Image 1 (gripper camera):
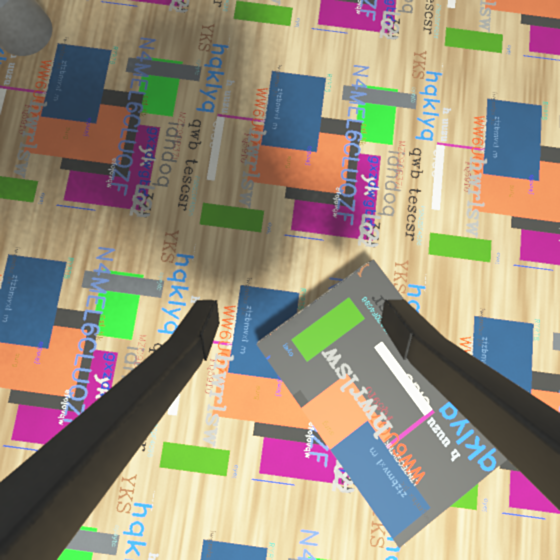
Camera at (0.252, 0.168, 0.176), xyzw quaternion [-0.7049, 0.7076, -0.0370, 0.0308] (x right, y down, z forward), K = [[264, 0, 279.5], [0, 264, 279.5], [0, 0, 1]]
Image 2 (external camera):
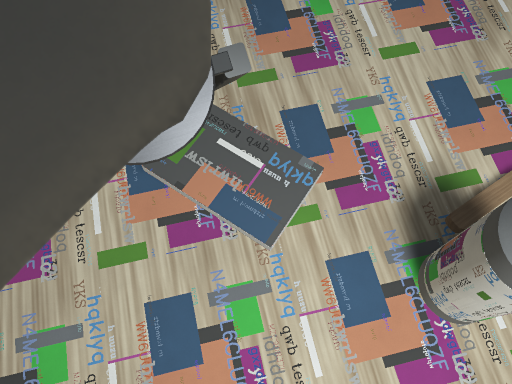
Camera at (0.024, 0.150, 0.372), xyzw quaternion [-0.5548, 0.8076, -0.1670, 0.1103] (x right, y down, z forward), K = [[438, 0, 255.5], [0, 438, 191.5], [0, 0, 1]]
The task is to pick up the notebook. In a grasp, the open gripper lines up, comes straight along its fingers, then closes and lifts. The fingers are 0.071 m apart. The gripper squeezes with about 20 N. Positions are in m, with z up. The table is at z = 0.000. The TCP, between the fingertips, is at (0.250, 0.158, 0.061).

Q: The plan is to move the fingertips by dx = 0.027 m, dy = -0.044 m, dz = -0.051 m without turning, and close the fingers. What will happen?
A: It slips out as the fingers close.

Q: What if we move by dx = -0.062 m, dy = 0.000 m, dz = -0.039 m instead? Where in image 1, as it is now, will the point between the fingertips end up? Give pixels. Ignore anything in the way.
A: (295, 421)
